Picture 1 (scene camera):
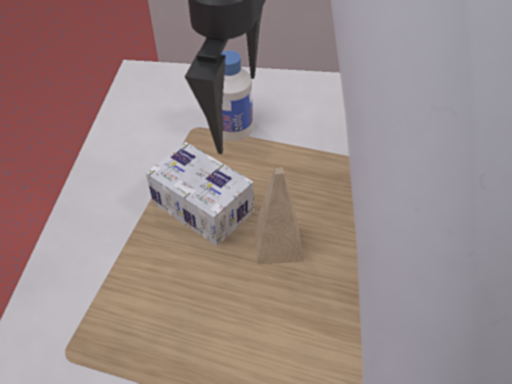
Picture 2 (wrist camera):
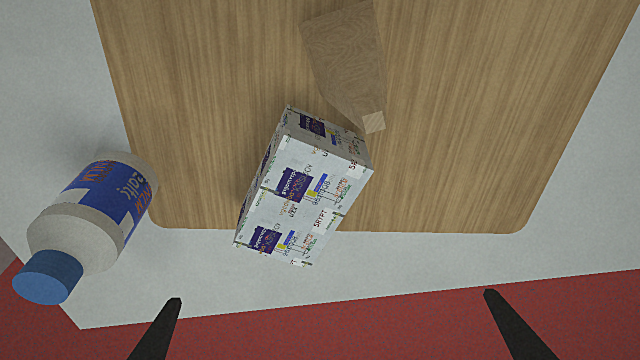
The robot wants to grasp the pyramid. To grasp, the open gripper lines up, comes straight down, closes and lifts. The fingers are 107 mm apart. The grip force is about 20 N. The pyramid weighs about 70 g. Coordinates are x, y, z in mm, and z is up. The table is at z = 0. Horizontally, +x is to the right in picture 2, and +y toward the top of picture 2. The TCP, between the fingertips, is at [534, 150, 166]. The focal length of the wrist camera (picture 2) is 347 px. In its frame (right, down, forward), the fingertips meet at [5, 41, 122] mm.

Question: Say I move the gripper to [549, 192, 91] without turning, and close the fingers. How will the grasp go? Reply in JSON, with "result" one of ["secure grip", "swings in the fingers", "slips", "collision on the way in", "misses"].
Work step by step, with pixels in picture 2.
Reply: Open fingertips: [240, 102] and [469, 101]
Their height above the table: 91 mm
Way in: clear.
The fingers overlap it by 27 mm from their tips.
Width at the pads: 19 mm
Once gripped, the pads press on it about 20° from head-on.
Weight: about 70 g
Center of mass: [350, 64], 2 mm horizontally from the middle of where it's gripped
The pads can hold that.
Answer: {"result": "secure grip"}

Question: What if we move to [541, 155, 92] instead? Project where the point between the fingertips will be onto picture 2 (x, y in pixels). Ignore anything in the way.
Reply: [337, 170]

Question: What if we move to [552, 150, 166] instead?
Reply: [386, 294]

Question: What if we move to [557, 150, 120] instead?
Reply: [378, 211]

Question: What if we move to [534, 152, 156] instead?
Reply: [333, 271]

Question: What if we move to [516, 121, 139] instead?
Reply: [291, 290]

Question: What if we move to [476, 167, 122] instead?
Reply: [190, 189]

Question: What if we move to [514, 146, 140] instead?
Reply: [283, 253]

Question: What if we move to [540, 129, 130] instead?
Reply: [341, 261]
